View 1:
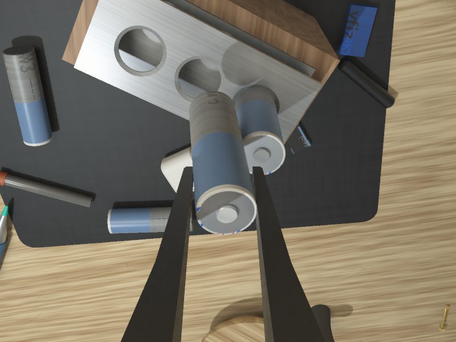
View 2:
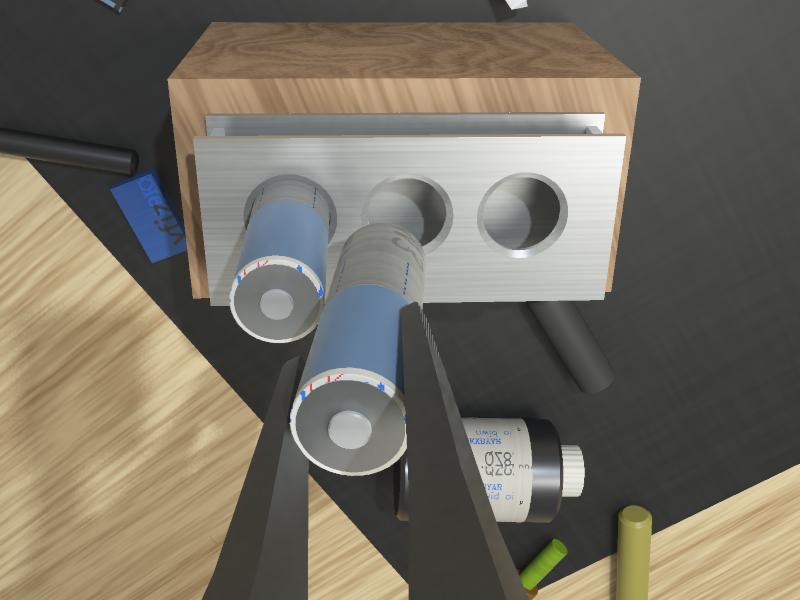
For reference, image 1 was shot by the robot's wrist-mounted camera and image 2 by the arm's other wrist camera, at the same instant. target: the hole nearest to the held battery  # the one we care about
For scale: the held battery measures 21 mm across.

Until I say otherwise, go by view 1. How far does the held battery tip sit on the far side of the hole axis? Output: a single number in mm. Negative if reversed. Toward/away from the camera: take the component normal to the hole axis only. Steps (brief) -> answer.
View 1: tip at (212, 111), hole at (199, 80)
View 2: tip at (383, 262), hole at (407, 217)
Let g be the gap along the axis, d the offset away from view 1's camera, and s the offset to the right in view 1
s ≈ 7.0 mm
In view 1 it looks 12.8 mm out along the axis: 0.37 g + 0.93 d - 0.04 s = 12.8
In view 2 it looks 9.9 mm out along the axis: 0.38 g - 0.9 d + 0.21 s = 9.9
Solving: g = 28.6 mm, d = 2.7 mm
So: 2.7
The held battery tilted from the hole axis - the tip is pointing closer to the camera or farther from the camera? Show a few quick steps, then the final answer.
If it were straight, the held battery would be seen about 25° from end-on
It's seen about 30° from end-on
Its tail end leans 30 - 25 = 5° farther from the camera, so its tip points closer to the camera
So: Closer
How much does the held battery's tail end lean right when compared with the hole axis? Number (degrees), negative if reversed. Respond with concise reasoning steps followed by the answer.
Tip at (212, 111)
50 mm back along its center line: (221, 177)
If it were straight, that would be at (209, 169)
The difference has a component of 12.9 px right
At about 2.71 px/mm, that's 12.9 / 2.71 = 4.8 mm
Its tail end leans asin(4.8 / 50) = 6° that way, so its tip points left
So: 6
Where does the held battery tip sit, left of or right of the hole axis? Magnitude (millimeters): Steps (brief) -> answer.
Tip at (212, 111), hole at (199, 80)
Gap along the axis ≈ 28.3 mm
Pushed straight in, it lands at (213, 86)
Its miss has a component of 14.1 px right
Scale that way ≈ 2.0 px/mm
Offset = 14.1 / 2.0 = 7.0 mm
So: 7.0 mm right
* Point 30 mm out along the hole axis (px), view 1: (196, 105)
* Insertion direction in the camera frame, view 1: [-0.01, -0.53, 0.85]
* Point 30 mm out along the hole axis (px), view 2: (414, 264)
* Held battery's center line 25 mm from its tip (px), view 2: (373, 308)
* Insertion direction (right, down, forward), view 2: [-0.05, -0.47, 0.88]
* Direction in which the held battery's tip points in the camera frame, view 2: [0.06, -0.44, 0.89]
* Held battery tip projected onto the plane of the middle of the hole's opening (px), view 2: (379, 218)
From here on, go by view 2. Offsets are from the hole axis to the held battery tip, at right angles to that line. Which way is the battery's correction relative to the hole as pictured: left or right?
Right
